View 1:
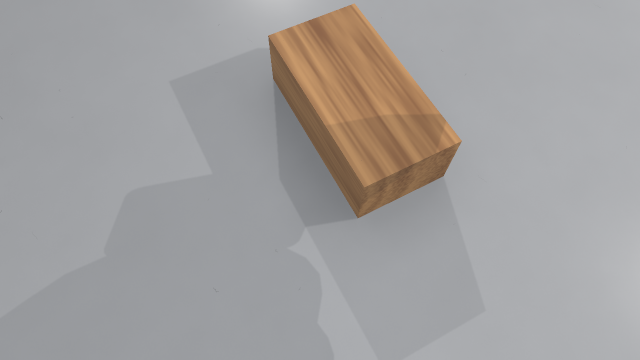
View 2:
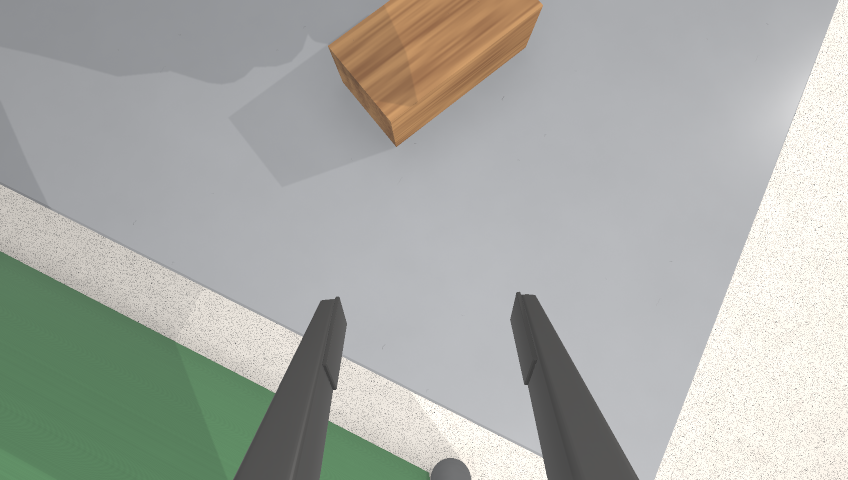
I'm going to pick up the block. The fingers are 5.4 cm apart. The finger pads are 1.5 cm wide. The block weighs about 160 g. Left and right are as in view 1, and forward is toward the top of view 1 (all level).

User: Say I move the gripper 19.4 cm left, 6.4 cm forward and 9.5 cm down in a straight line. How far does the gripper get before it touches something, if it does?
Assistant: About 18.2 cm
